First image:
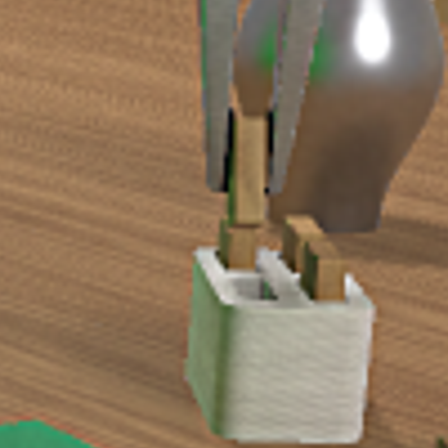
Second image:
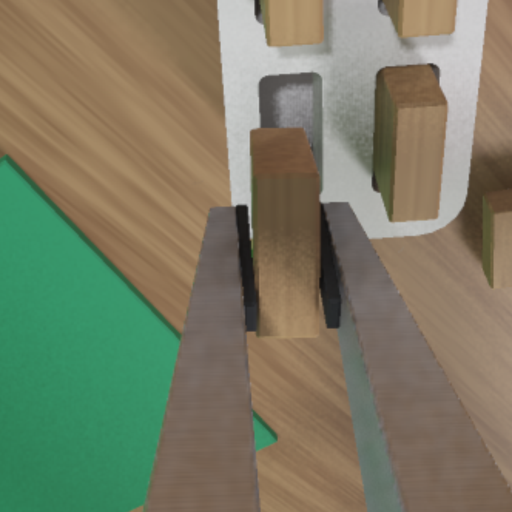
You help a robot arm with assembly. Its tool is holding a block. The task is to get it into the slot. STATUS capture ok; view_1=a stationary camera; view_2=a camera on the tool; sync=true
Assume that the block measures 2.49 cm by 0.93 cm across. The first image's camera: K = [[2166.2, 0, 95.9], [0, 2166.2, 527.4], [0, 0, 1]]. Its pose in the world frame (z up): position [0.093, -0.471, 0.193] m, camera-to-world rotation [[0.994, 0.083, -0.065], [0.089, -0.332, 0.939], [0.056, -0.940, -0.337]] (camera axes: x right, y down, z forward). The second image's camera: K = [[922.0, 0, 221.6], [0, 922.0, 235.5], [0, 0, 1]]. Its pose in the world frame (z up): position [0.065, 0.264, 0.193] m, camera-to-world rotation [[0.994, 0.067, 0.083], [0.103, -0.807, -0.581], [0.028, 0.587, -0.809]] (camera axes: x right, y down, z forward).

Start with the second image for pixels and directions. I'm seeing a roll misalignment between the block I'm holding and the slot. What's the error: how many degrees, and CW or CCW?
2° CW
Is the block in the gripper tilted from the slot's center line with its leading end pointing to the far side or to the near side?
far side
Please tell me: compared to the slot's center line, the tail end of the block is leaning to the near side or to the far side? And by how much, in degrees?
near side, 18°
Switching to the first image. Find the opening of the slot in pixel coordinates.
x=252, y=288
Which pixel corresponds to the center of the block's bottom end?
x=244, y=227
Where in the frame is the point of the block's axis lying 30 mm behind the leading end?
x=245, y=127
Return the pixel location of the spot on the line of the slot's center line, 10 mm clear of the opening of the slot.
x=255, y=256
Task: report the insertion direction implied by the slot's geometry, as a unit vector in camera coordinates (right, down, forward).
[-0.06, 0.94, 0.34]
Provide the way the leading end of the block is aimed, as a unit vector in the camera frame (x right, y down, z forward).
[-0.01, 1.00, 0.04]
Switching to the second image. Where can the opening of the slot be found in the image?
x=291, y=139
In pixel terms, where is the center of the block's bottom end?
x=277, y=197
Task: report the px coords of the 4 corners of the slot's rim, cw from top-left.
x=257, y=75, x=322, y=71, x=322, y=197, x=263, y=201
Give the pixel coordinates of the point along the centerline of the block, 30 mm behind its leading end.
x=286, y=256
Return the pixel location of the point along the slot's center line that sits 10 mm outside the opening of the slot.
x=296, y=167
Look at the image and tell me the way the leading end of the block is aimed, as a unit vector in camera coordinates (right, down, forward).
[0.02, -0.32, 0.95]
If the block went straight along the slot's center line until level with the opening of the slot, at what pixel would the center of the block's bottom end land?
x=270, y=143
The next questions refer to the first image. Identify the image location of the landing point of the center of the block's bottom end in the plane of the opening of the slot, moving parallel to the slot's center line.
x=239, y=288
